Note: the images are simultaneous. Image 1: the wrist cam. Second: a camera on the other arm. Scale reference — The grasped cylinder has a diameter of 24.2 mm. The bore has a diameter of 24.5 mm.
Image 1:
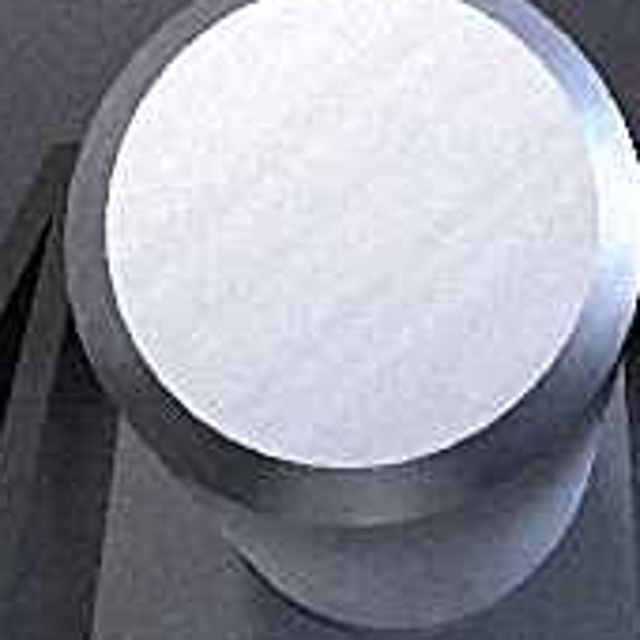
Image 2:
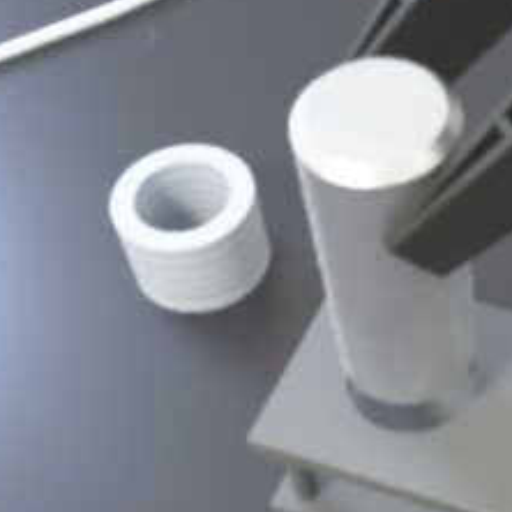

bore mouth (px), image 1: (396, 440)
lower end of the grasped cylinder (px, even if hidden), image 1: (399, 426)
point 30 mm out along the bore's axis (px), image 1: (402, 376)
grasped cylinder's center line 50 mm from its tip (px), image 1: (364, 264)
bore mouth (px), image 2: (411, 377)
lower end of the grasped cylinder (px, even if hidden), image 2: (408, 353)
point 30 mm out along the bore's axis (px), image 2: (398, 272)
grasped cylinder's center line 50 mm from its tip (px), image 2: (381, 161)
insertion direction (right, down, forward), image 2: [0.05, 0.55, 0.84]
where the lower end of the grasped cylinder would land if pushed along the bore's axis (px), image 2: (411, 377)
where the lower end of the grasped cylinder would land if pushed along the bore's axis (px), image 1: (398, 440)

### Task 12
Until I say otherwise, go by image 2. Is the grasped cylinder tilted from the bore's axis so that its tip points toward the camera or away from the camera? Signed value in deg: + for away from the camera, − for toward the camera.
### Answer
2.9

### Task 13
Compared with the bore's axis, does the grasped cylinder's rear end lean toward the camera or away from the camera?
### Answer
toward

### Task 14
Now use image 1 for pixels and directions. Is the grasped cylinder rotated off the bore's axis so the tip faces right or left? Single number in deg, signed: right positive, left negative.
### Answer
2.5

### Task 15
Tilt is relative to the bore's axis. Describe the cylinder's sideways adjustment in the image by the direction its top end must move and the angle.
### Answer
Right, 2.5°
